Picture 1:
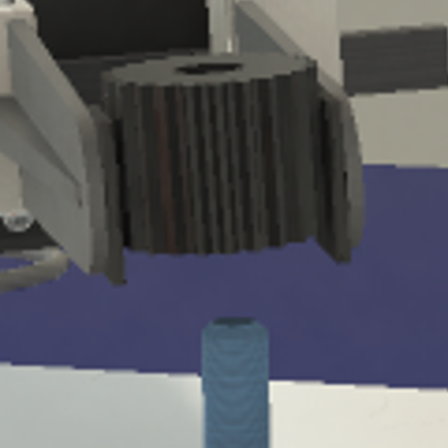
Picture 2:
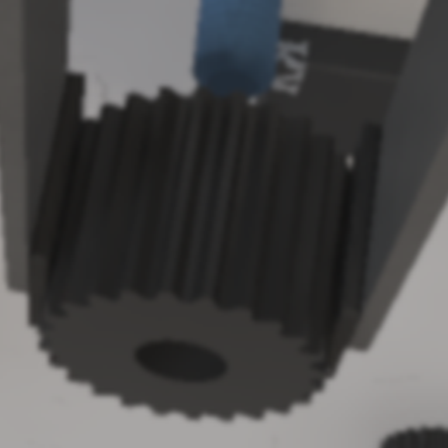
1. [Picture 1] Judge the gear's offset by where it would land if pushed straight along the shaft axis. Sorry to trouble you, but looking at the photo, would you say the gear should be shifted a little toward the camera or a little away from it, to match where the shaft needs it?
toward
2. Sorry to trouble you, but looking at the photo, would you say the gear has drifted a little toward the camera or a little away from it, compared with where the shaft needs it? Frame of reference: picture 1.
away
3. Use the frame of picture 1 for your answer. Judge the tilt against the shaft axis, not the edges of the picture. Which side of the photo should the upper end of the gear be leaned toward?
The right.
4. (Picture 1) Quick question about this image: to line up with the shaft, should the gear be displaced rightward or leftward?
It should be displaced rightward.
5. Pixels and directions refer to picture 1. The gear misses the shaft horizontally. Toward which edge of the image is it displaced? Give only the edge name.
left
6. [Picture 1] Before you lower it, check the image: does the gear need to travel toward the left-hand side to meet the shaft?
No
